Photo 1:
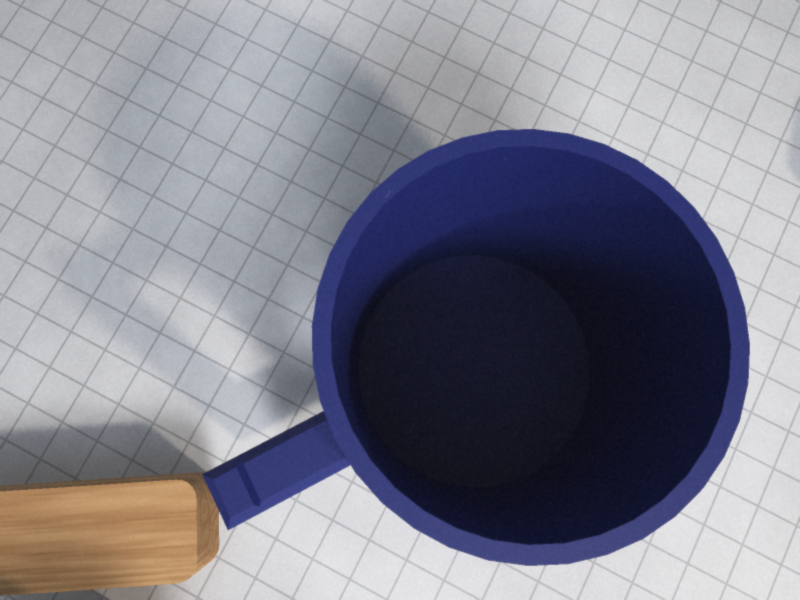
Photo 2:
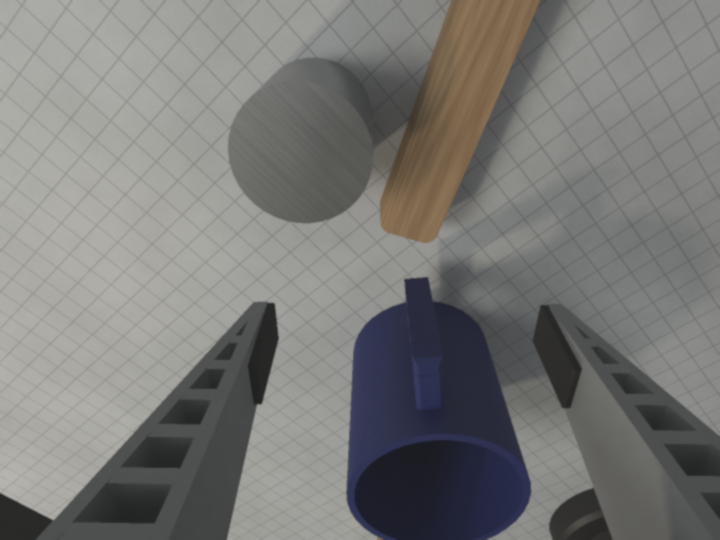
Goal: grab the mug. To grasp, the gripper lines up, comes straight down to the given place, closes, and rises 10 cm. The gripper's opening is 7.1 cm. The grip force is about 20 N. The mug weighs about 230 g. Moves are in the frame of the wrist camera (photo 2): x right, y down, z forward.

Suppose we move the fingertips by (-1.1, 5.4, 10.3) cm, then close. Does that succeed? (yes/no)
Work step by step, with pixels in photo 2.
Open fingertips: (289, 409) and (436, 411)
Their height above the table: 5.8 cm
Way in: clear.
The fingers overlap it by 3.6 cm from their tips.
Width at the pads: 0.9 cm
Once gripped, the pads press on it about 10° from head-on.
Weight: about 230 g
Center of mass: (425, 397), 3.5 cm horizontally from the middle of where it's gripped
The pads can hold that.
Answer: yes

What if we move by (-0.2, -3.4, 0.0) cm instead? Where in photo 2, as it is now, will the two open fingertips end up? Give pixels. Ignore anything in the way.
(271, 198) and (530, 199)

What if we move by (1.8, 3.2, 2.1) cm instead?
(345, 413) and (569, 416)

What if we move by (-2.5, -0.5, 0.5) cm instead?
(193, 301) and (440, 303)

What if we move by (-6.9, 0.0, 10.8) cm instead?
(175, 298) and (317, 299)
